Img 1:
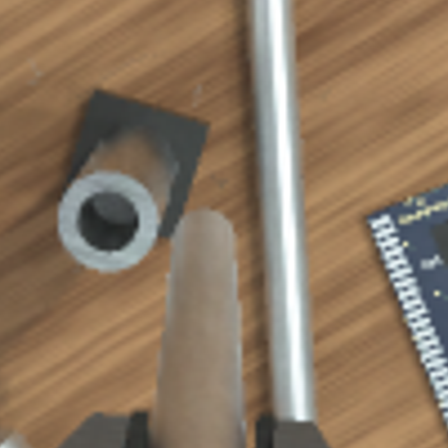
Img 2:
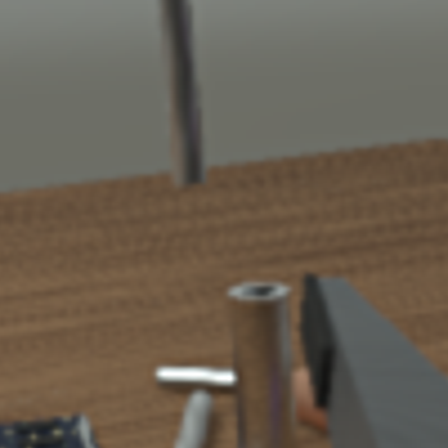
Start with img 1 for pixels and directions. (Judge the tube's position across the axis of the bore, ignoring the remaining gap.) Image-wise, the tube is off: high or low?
High
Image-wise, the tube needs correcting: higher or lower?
Lower
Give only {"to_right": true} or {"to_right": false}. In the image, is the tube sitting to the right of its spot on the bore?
{"to_right": true}
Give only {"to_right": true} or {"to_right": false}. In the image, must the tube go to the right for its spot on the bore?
{"to_right": false}
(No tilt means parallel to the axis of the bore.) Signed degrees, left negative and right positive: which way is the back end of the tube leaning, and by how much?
+1.6°
